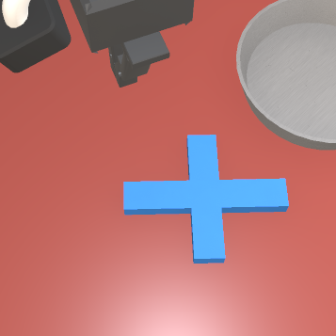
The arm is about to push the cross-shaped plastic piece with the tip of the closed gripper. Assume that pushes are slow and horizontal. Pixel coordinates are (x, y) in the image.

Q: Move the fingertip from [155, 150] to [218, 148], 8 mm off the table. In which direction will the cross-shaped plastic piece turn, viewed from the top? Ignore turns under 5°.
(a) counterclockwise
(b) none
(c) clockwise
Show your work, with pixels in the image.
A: In the image, it goes mostly right.
The center of mass is at [204, 196].
The push's line passes above the center of mass.
Pushing right, above the center of mass, turns it clockwise.
Answer: c
